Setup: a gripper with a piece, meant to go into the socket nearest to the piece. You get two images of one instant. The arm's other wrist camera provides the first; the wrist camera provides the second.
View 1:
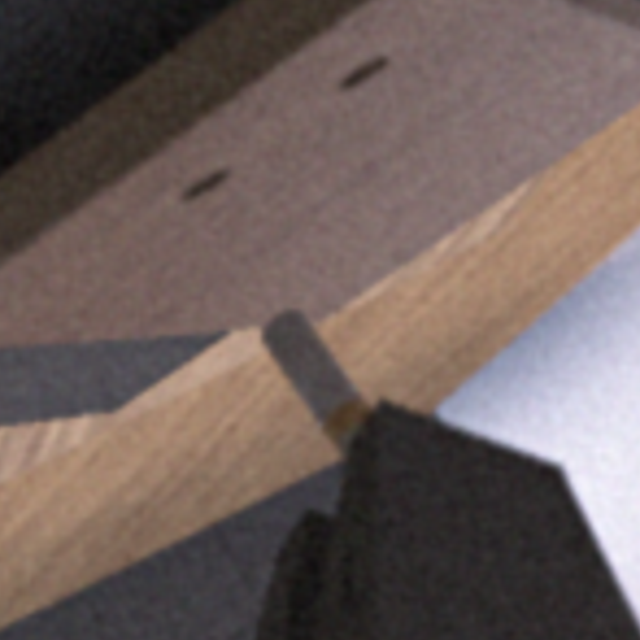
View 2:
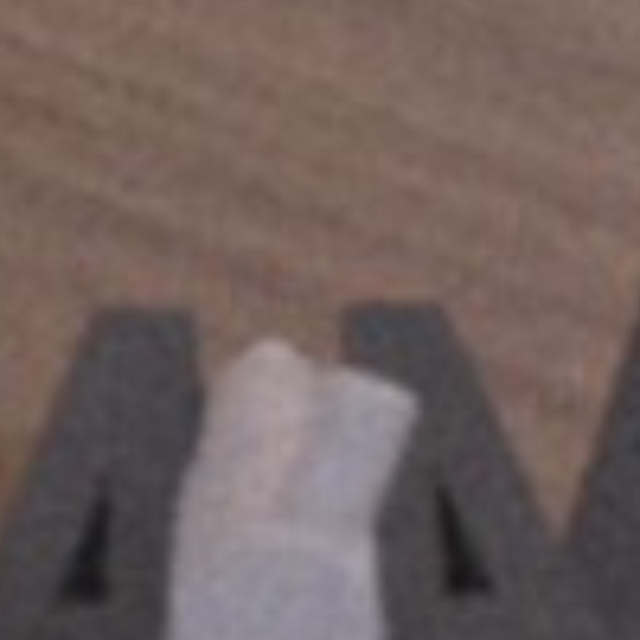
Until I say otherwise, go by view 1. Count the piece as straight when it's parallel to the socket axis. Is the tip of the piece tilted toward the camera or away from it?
away
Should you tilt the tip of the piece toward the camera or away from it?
toward
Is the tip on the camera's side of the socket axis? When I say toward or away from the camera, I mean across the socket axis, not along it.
No
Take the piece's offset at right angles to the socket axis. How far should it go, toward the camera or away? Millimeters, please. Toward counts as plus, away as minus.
+1.9 mm
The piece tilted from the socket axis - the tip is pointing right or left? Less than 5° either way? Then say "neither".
neither
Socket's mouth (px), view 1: x=205, y=185
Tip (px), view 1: x=281, y=326
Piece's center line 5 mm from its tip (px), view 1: x=319, y=379
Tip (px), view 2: x=268, y=377
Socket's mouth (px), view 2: x=183, y=415
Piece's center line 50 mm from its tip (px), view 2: x=274, y=578
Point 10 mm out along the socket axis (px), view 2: x=234, y=402
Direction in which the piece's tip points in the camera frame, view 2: [-0.04, 0.09, 1.00]
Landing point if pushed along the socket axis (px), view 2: x=212, y=393
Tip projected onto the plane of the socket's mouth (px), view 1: x=203, y=194
